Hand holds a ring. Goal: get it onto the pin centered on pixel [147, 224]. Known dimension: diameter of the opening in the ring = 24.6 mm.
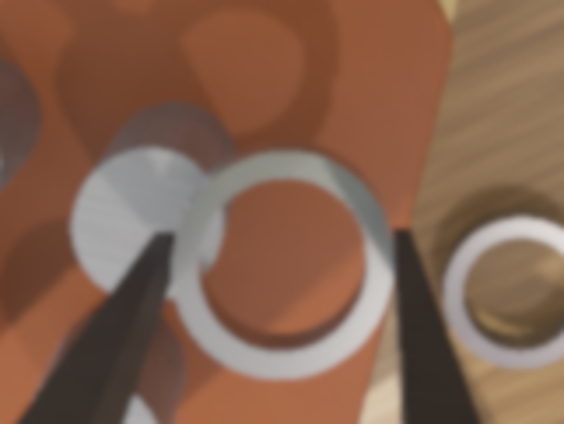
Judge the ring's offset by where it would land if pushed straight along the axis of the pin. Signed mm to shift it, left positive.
20.7 mm
